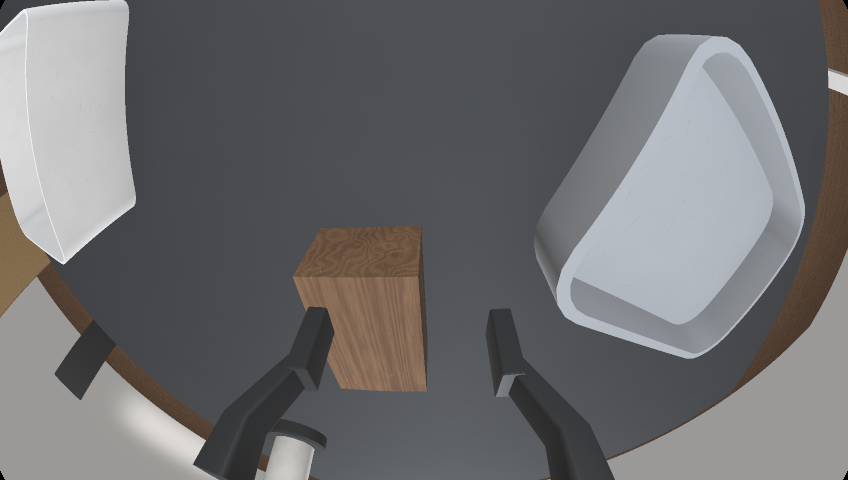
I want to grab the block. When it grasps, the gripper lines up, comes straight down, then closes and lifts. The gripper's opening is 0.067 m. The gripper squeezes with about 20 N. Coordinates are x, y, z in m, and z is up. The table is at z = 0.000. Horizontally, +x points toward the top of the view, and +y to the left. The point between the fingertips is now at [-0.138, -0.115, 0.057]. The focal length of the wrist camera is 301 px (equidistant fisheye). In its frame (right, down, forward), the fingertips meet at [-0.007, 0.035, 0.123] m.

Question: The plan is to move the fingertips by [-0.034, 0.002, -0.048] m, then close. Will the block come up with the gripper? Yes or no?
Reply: No
